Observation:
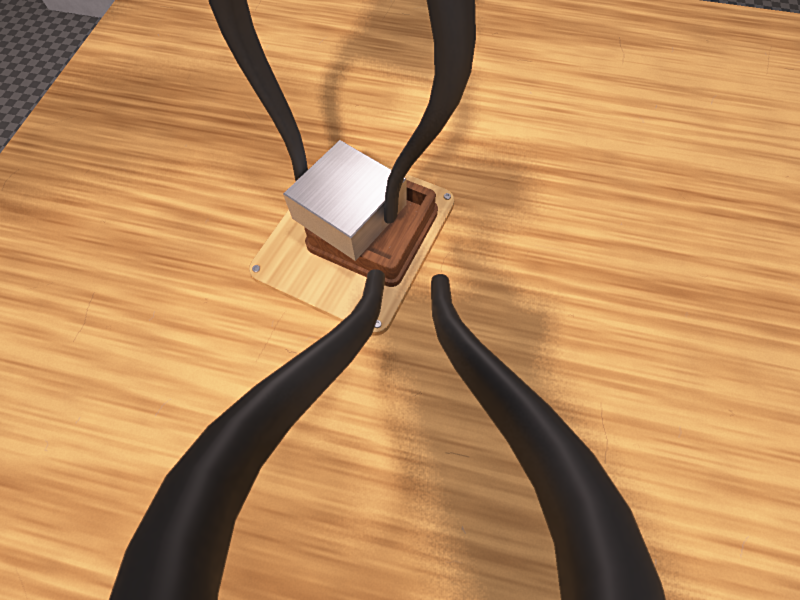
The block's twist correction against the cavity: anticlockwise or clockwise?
The twist correction is anticlockwise.

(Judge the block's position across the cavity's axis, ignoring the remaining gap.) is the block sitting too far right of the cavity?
no

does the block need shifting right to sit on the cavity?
yes

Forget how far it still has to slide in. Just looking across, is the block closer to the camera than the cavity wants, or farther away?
closer

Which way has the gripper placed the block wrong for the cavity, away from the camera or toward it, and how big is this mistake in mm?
Toward the camera, 6 mm.

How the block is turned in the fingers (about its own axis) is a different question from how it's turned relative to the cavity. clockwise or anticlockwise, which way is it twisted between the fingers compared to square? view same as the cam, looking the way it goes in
clockwise
